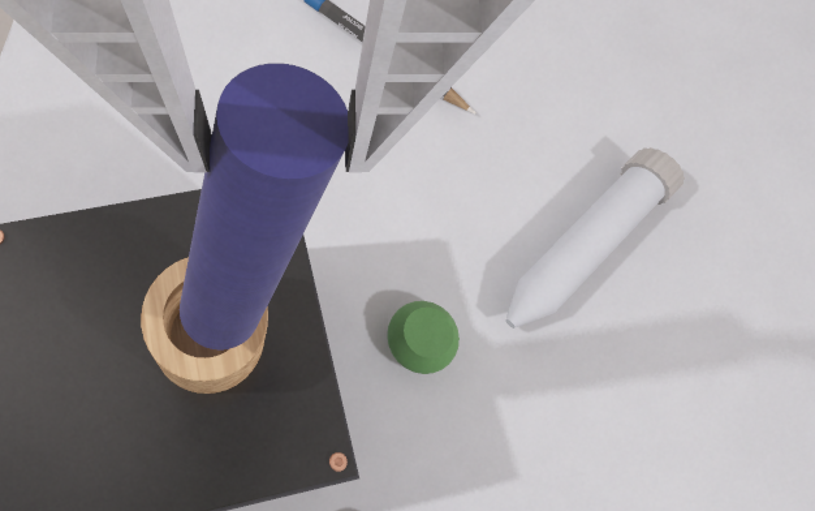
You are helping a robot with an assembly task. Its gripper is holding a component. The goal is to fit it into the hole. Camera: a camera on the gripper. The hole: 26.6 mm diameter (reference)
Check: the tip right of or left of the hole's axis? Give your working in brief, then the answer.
Tip at (220, 309), hole at (205, 315)
Gap along the axis ≈ 16.9 mm
Pushed straight in, it lands at (221, 321)
Its miss has a component of 16.3 px right
Scale that way ≈ 3.16 px/mm
Offset = 16.3 / 3.16 = 5.2 mm
Final answer: right
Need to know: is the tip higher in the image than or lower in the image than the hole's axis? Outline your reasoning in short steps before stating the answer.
Tip at (220, 309), hole at (205, 315)
Gap along the axis ≈ 16.9 mm
Pushed straight in, it lands at (221, 321)
Its miss has a component of 5.3 px down in the image
Scale that way ≈ 3.15 px/mm
Offset = 5.3 / 3.15 = 1.7 mm
Final answer: lower
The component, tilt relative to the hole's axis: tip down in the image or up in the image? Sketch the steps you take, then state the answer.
Tip at (220, 309)
50 mm back along its center line: (242, 243)
If it were straight, that would be at (216, 264)
The difference has a component of 21.9 px up in the image
At about 4.06 px/mm, that's 21.9 / 4.06 = 5.4 mm
Its tail end leans asin(5.4 / 50) = 6° that way, so its tip points down in the image
Final answer: down
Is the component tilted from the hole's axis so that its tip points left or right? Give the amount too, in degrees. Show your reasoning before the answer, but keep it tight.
Tip at (220, 309)
50 mm back along its center line: (242, 243)
If it were straight, that would be at (216, 264)
The difference has a component of 25.1 px right
At about 4.2 px/mm, that's 25.1 / 4.2 = 6.0 mm
Its tail end leans asin(6.0 / 50) = 7° that way, so its tip points left
Final answer: left, 7°
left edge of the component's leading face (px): (179, 307)
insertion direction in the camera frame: [-0.08, 0.39, 0.92]
